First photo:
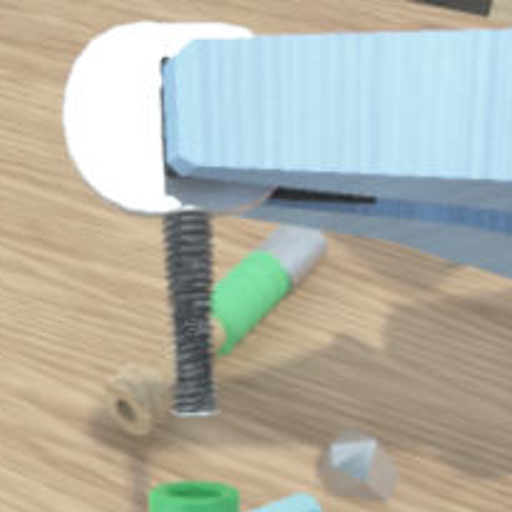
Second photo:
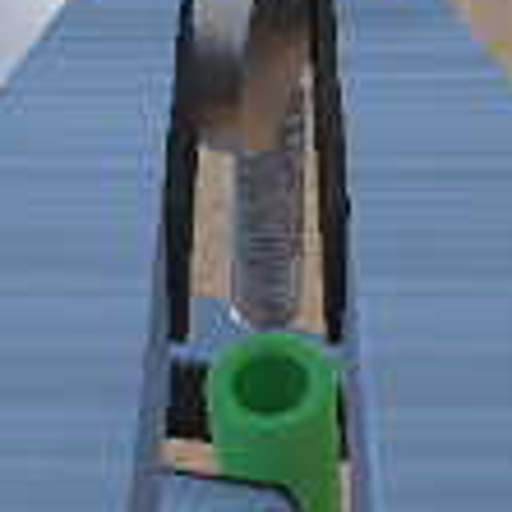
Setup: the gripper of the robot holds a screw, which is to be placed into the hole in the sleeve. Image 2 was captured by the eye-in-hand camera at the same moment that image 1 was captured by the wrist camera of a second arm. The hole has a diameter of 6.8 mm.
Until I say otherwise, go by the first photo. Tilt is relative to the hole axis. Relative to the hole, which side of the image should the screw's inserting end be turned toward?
Left
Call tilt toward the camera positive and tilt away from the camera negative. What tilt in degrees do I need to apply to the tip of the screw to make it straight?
-3°
